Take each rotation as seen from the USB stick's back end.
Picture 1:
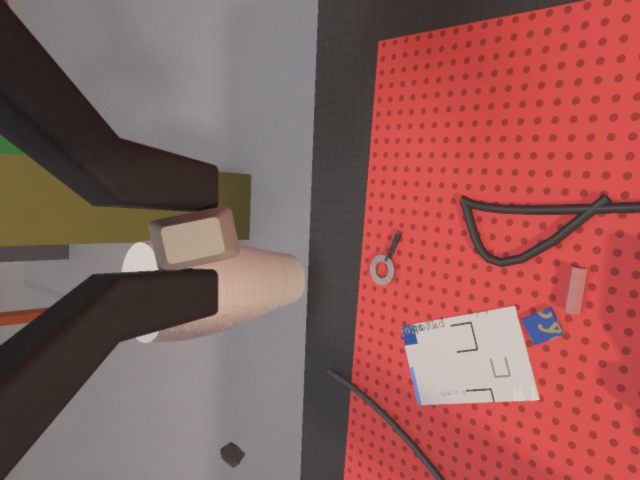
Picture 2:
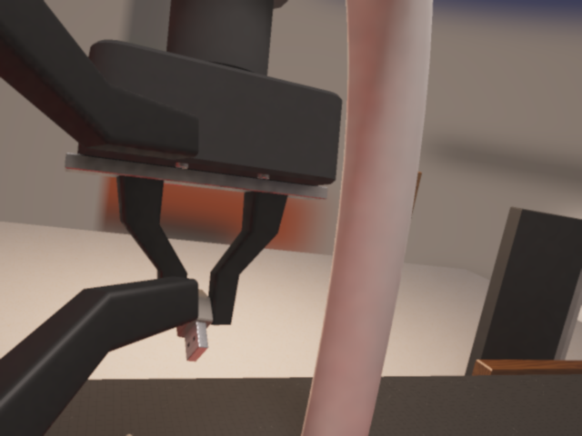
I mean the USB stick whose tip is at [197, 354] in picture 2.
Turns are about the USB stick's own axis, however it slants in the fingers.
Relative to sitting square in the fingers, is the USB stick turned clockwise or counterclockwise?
Counterclockwise
